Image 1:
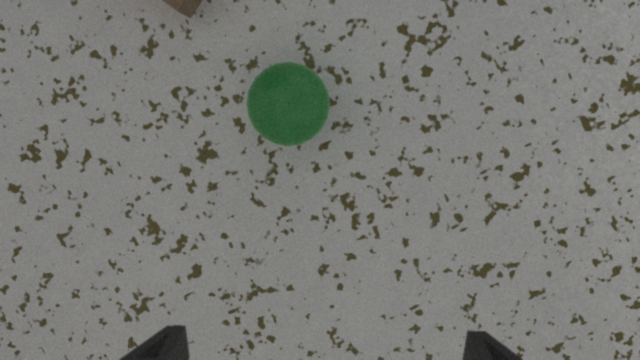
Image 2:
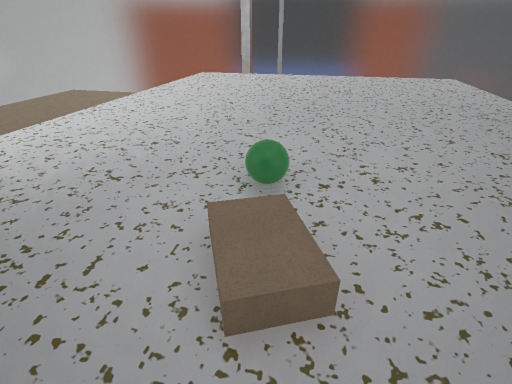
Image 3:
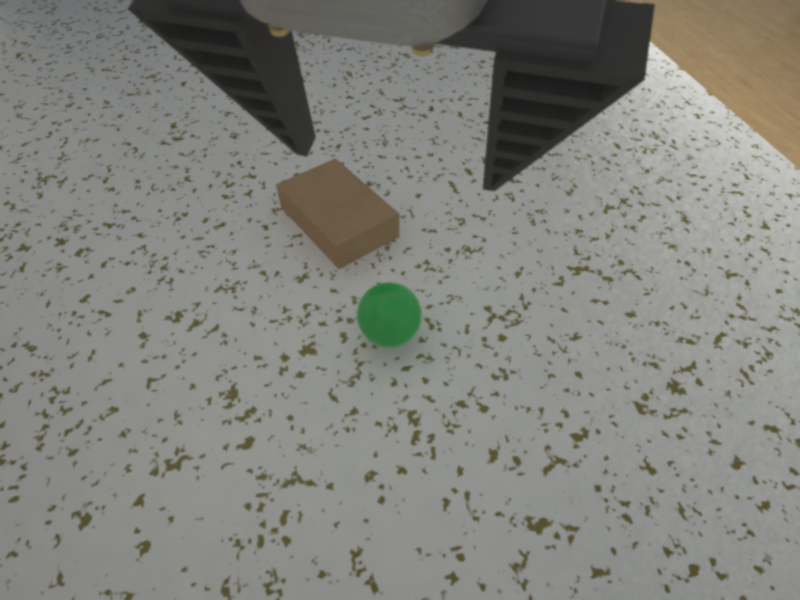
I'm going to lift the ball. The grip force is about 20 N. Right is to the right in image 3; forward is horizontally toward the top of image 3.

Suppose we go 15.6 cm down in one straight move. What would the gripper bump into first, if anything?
Nothing
